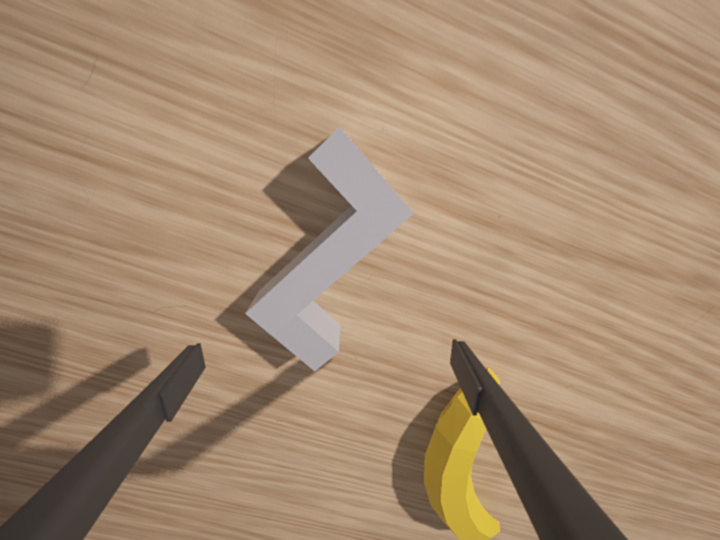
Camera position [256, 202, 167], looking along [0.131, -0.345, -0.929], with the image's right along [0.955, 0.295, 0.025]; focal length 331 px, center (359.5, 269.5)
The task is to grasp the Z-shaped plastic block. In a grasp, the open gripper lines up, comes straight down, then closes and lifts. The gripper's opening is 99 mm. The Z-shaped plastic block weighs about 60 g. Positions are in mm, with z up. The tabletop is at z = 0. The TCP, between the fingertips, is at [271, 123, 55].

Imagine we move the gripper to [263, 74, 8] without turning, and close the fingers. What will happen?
The fingers miss it, and close on air.

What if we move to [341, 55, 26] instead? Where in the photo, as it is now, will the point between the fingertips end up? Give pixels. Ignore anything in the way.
[417, 445]

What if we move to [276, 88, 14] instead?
[326, 360]
